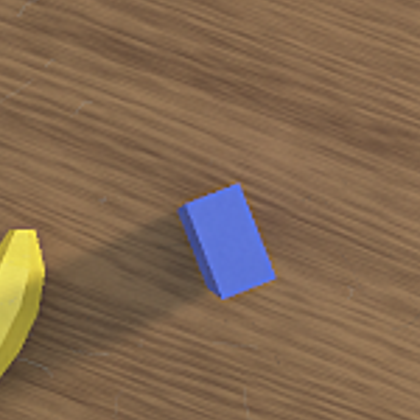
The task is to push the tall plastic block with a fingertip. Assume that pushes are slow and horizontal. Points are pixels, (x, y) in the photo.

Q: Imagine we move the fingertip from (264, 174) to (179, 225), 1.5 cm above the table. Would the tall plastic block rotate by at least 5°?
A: Yes.

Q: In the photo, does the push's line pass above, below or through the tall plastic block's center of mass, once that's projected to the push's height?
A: Above it

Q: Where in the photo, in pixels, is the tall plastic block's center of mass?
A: (221, 240)
